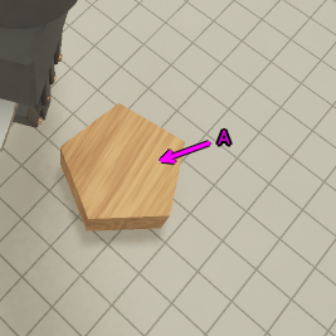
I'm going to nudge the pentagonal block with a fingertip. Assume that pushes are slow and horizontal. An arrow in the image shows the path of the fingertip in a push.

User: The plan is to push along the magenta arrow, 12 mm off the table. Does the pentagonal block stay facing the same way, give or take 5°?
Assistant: Yes
